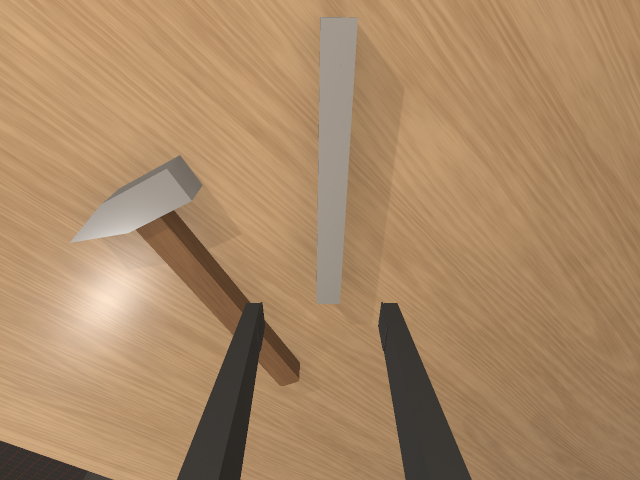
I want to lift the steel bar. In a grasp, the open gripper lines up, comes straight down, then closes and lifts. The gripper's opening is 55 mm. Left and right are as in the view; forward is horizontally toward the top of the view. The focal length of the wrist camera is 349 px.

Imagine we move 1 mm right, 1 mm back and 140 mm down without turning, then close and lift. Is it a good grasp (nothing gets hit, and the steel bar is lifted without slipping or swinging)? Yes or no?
Yes

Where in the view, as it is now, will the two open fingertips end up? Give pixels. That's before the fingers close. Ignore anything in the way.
(287, 190) and (355, 190)
